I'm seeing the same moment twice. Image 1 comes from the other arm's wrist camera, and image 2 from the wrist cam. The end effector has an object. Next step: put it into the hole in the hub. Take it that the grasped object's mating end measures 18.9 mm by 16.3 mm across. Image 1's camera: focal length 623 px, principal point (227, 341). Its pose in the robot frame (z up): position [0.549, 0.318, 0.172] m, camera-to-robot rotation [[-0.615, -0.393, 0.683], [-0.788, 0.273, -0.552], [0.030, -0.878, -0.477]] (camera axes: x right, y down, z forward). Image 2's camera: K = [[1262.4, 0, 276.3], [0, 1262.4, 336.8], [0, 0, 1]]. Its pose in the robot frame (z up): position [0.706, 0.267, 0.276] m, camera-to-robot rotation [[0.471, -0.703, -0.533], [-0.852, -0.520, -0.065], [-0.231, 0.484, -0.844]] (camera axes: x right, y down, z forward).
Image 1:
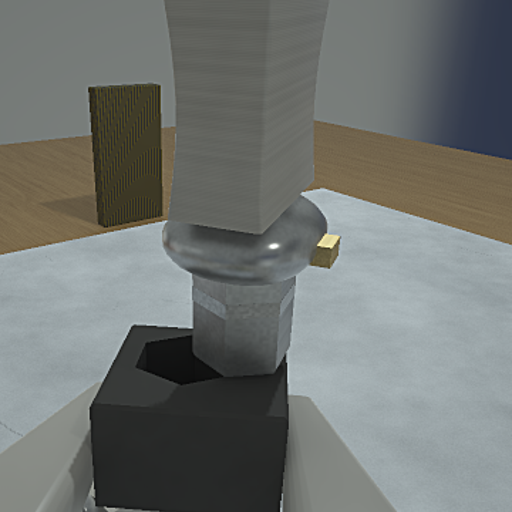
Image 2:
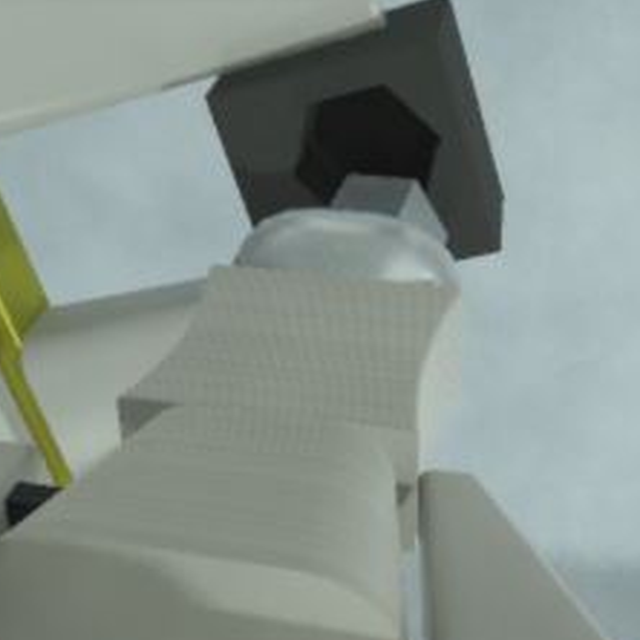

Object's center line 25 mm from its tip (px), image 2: (344, 309)
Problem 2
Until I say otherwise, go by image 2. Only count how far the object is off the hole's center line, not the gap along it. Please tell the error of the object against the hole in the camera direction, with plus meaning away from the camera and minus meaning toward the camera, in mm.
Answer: +8.8 mm
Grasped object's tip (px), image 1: (241, 353)
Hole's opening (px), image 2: (365, 156)
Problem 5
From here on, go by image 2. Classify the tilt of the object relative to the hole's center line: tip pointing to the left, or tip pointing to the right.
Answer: Right
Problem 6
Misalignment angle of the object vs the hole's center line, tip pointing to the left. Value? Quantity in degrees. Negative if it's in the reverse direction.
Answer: -5
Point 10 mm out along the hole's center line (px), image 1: (189, 310)
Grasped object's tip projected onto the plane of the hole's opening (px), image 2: (384, 222)
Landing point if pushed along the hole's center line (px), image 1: (241, 362)
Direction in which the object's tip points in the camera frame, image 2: [0.26, -0.48, 0.83]
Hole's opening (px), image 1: (189, 357)
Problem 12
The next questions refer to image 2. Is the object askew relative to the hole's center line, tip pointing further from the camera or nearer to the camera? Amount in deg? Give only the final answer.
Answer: 2° nearer
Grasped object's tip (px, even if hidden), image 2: (382, 227)
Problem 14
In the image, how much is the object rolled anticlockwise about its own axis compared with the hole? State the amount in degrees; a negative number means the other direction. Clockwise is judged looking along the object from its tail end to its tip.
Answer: -17
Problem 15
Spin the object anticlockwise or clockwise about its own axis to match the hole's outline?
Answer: Anticlockwise
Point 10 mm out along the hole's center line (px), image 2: (356, 183)
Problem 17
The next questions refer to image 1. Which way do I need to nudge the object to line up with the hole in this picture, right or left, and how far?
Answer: Left, 10.2 mm
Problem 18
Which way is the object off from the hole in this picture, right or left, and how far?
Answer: Right, 10.2 mm
